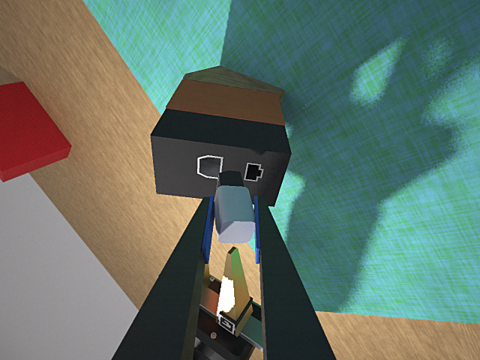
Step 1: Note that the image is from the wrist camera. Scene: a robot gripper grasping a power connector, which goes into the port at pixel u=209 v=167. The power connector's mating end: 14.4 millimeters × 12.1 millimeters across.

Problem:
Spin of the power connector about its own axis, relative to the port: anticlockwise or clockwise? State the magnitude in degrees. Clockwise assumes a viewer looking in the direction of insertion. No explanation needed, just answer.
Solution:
clockwise, 4°
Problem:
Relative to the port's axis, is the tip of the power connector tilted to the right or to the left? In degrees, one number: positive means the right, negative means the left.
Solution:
-10
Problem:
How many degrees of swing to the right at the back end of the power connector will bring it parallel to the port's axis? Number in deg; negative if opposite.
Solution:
-10
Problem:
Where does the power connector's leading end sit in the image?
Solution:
x=227, y=180
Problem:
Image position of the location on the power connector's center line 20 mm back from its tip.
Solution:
x=232, y=204
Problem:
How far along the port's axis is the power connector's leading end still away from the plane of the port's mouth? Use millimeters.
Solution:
11.6 mm
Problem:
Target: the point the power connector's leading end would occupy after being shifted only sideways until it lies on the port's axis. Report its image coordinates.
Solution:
x=207, y=179
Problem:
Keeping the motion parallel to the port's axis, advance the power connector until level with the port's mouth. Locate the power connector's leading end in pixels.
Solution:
x=228, y=168
